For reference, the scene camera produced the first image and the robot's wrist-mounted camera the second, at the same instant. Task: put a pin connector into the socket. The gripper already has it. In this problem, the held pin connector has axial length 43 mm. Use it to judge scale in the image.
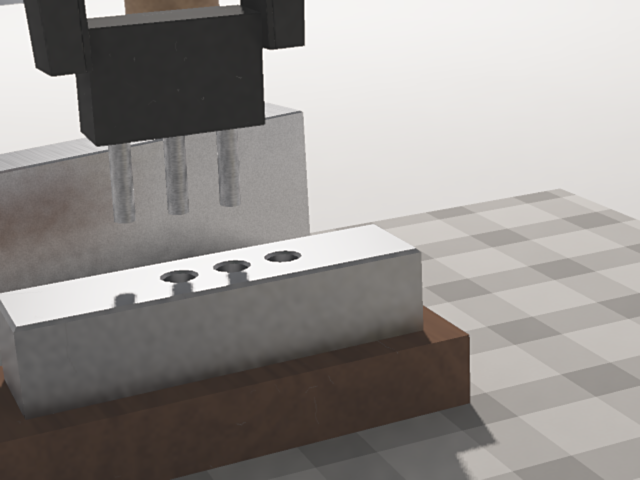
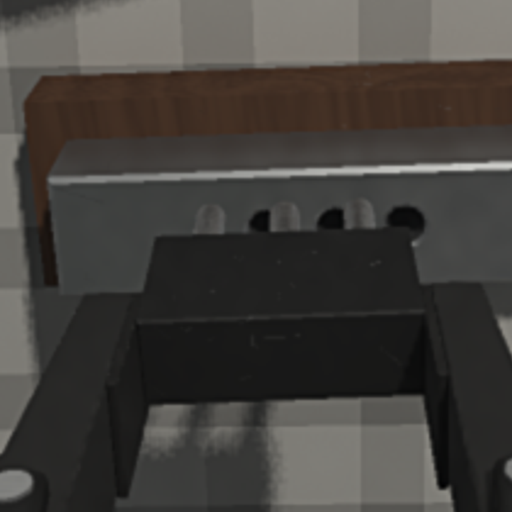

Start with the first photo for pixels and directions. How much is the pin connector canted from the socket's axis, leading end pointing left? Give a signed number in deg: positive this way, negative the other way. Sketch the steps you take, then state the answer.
Leading end at (178, 211)
30 mm back along its center line: (170, 75)
If it were straight, that would be at (166, 75)
The difference has a component of 3.7 px right
At about 4.8 px/mm, that's 3.7 / 4.8 = 0.8 mm
Its tail end leans asin(0.8 / 30) = 2° that way, so its leading end points left
Final answer: 2
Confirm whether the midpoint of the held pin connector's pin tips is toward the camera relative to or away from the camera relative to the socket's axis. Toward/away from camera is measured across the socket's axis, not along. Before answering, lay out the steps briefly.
The first photo: leading end at (178, 211), socket at (231, 266)
The second photo: leading end at (284, 214), socket at (336, 228)
Let g be the gap along the axis, d the offset away from the first photo's camera, and s the offset to the right in the first photo
s ≈ -10.5 mm
In the first photo it looks 12.7 mm out along the axis: 0.95 g + 0.32 d + 0.01 s = 12.7
In the second photo it looks -2.7 mm out along the axis: 0.42 g - 0.86 d + 0.29 s = -2.7
Solving: g = 11.7 mm, d = 5.3 mm
Final answer: away
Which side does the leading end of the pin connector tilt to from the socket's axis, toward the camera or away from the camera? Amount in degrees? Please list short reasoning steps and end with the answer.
Leading end at (178, 211)
30 mm back along its center line: (170, 75)
If it were straight, that would be at (166, 75)
The difference has a component of 0.9 px toward the camera
At about 0.83 px/mm, that's 0.9 / 0.83 = 1.1 mm
Its tail end leans asin(1.1 / 30) = 2° that way, so its leading end points away from the camera
Final answer: away, 2°
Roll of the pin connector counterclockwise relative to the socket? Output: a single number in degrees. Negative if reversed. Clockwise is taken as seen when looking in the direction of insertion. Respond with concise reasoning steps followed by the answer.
Across its leading end, its midline runs from (115, 221) to (239, 202)
Matched to the socket, that would run from (115, 221) to (239, 202)
So it's rolled about 0°
Final answer: 0
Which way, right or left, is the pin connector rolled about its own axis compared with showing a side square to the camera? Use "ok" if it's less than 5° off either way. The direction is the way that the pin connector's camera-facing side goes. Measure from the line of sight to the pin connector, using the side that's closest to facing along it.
right
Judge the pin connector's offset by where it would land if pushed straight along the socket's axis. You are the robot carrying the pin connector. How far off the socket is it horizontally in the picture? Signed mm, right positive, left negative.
-10.5 mm
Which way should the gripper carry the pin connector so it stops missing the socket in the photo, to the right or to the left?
It should carry it to the right.
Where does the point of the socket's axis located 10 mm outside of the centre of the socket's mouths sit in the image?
(228, 222)
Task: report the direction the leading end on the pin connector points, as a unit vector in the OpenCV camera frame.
[0.02, 0.94, 0.34]
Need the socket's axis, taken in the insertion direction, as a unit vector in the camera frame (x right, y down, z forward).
[0.05, 0.95, 0.31]
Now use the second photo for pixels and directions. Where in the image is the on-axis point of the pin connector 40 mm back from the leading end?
(282, 349)
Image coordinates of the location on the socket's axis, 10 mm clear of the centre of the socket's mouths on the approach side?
(337, 253)
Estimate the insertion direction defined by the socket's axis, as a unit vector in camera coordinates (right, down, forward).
[0.01, -0.33, 0.95]
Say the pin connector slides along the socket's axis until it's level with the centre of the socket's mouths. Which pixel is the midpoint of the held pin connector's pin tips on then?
(286, 186)
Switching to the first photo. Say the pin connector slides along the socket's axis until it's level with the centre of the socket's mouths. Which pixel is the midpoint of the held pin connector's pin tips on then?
(183, 262)
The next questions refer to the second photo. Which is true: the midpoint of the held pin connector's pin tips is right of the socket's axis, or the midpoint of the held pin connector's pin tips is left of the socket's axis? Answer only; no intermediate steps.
left
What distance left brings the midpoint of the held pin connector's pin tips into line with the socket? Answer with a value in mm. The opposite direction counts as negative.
-8.7
